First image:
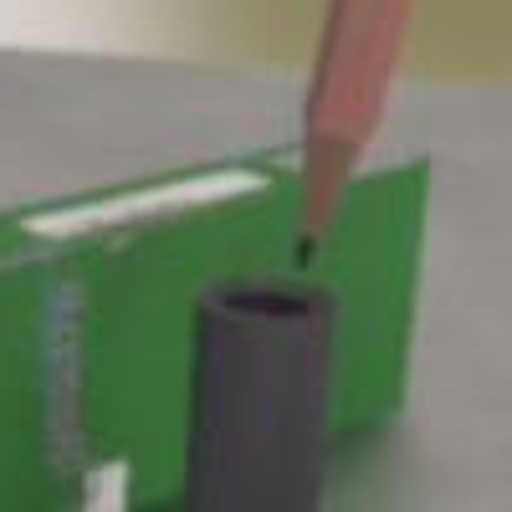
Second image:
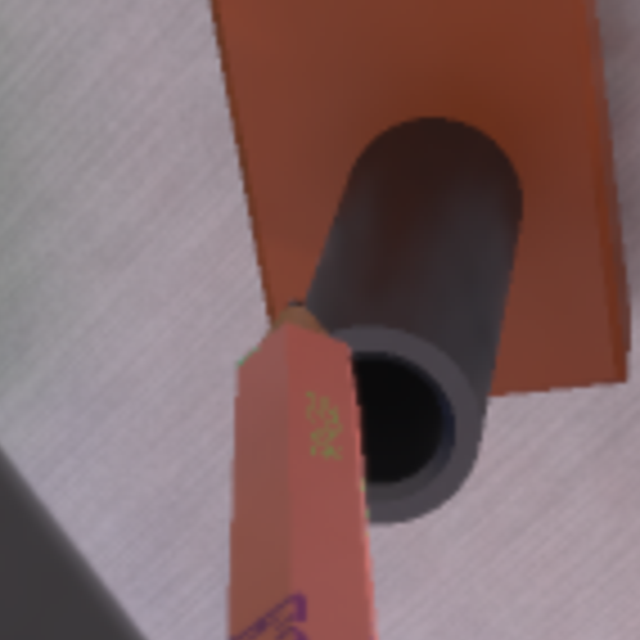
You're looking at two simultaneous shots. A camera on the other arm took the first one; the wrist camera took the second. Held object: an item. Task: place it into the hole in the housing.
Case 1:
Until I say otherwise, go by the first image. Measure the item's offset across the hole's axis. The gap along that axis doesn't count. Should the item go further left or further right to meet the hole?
left
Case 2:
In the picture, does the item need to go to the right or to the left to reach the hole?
It needs to go to the left.
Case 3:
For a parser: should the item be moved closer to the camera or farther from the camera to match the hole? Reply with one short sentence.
It should be moved closer to the camera.
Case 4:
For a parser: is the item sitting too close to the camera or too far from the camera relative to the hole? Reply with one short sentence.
It is too far from the camera.
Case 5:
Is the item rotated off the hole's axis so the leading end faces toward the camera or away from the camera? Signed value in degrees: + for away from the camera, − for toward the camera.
3
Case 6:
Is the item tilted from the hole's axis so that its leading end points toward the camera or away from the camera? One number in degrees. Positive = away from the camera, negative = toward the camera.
3
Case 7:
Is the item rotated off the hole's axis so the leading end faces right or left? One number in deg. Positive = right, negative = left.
-9
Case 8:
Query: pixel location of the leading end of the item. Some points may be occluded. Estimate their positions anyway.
[300, 269]
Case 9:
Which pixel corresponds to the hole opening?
[267, 298]
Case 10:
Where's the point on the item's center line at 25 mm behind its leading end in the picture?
[355, 59]
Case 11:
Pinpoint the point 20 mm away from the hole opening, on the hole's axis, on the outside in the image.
[281, 119]
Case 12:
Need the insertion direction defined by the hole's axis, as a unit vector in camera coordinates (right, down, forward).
[-0.05, 0.91, 0.41]
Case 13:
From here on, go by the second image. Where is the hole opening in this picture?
[373, 427]
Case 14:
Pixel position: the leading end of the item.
[295, 305]
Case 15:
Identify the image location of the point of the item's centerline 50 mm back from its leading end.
[302, 578]
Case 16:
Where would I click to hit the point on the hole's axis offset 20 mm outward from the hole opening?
[340, 552]
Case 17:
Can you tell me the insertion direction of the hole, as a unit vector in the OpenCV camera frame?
[0.14, -0.53, 0.84]
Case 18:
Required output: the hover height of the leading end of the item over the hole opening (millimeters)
0.2 mm
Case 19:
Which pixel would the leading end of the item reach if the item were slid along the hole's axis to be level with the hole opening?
[295, 303]
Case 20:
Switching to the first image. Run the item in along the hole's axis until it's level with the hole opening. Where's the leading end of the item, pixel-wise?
[300, 271]
